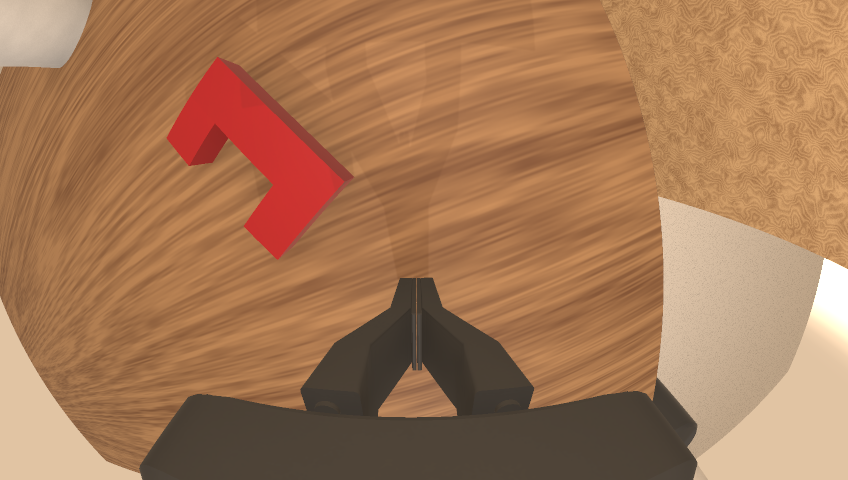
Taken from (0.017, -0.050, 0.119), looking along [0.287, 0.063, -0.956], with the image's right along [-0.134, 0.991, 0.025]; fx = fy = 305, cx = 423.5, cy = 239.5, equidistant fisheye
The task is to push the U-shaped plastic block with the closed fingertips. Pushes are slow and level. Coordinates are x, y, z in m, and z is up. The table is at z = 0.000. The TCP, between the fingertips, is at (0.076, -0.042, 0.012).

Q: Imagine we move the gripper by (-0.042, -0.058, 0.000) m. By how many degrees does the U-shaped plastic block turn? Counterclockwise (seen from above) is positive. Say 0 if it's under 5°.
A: 0

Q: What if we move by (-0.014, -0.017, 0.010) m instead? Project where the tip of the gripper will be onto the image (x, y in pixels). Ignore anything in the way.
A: (372, 278)

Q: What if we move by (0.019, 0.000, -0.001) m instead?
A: (411, 340)

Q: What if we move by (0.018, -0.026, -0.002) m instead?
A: (351, 331)

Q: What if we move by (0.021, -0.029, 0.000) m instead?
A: (343, 336)
